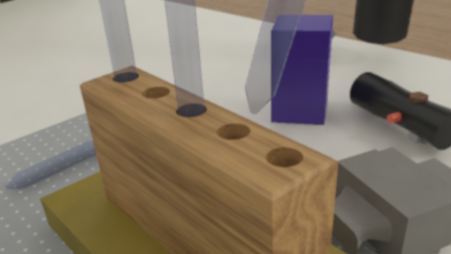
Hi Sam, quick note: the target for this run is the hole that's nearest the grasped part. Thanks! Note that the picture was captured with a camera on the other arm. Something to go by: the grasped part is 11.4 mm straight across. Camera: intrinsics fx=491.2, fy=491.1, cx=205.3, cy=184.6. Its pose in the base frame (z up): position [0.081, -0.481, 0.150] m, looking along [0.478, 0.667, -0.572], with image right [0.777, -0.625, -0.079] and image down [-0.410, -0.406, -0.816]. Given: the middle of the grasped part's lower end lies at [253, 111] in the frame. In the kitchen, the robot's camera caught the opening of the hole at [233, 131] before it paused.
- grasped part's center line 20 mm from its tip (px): [266, 67]
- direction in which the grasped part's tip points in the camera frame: [-0.16, 0.68, 0.72]
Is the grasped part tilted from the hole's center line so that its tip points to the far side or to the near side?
far side
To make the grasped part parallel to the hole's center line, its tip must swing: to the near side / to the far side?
near side
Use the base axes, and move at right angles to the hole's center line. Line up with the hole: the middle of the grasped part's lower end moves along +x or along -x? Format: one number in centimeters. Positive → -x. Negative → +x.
+0.62
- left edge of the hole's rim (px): [216, 132]
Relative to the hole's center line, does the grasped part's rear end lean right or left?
right
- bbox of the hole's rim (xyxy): [216, 123, 250, 139]
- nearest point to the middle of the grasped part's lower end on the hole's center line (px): [232, 113]
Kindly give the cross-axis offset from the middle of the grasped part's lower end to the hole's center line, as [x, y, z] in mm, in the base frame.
[-6.2, 5.1, 0.0]
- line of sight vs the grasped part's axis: 54°
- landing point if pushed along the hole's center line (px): [254, 130]
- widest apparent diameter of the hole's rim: 34 px
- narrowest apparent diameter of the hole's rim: 16 px
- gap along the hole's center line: 0.78 cm
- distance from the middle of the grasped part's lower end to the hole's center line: 0.80 cm
